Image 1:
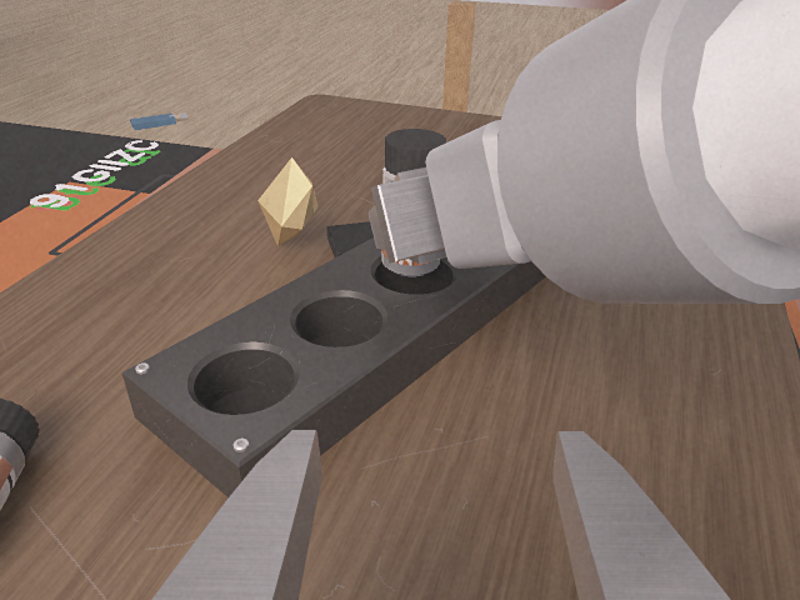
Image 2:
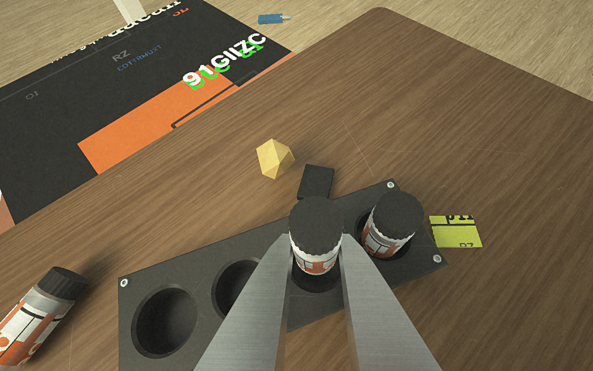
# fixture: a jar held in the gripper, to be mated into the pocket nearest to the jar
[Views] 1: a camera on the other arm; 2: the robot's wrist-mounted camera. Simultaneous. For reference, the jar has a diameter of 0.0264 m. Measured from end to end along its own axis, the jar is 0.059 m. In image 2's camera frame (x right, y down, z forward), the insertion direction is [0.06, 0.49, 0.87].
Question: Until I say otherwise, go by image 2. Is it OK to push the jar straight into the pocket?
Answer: Yes. It's lined up and straight, so guide it straight in.
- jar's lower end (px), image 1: (410, 263)
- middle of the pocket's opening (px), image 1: (414, 270)
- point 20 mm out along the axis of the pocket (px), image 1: (415, 231)
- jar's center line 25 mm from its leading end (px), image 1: (412, 214)
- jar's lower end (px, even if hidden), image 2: (315, 254)
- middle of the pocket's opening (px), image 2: (316, 259)
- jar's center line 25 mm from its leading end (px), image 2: (315, 243)
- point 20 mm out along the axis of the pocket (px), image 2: (315, 251)
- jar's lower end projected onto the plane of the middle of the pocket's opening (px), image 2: (315, 254)
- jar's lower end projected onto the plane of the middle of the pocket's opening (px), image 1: (410, 267)
